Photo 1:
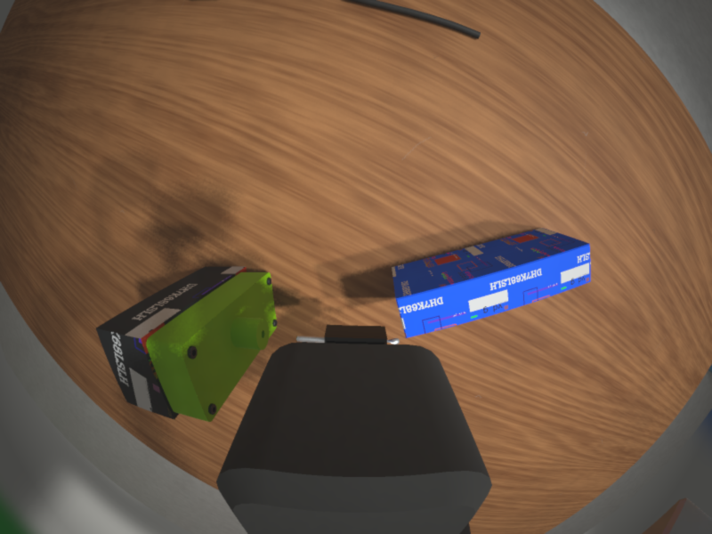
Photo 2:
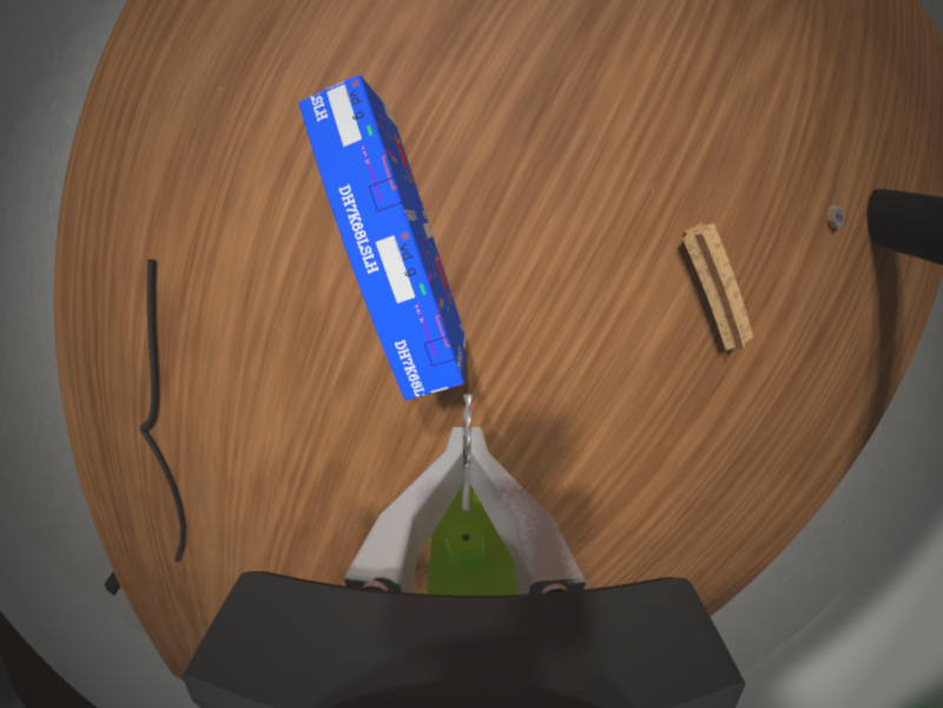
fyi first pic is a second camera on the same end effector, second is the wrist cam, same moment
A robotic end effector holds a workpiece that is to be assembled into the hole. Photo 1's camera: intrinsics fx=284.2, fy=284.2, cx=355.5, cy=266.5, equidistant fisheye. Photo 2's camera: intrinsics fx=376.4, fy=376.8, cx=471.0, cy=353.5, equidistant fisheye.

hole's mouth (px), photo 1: (263, 334)
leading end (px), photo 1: (296, 338)
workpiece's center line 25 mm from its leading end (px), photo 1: (346, 340)
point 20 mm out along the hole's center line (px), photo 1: (299, 336)
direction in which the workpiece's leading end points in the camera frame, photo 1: [-1.00, -0.03, -0.01]
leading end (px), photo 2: (466, 508)
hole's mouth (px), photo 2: (465, 537)
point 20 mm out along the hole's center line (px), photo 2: (463, 506)
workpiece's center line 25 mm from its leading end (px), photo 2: (466, 457)
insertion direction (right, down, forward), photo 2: [0.04, 0.93, 0.36]
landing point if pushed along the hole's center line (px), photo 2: (468, 537)
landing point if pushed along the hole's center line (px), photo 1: (263, 336)

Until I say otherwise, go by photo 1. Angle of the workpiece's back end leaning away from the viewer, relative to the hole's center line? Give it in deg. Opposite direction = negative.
6

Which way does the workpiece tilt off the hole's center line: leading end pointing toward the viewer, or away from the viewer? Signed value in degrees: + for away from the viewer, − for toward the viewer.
-6

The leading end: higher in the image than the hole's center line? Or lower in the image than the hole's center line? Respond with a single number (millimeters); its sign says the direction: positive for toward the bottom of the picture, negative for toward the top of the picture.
0.9

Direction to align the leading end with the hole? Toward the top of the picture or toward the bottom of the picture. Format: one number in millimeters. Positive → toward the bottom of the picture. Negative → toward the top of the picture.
-0.9
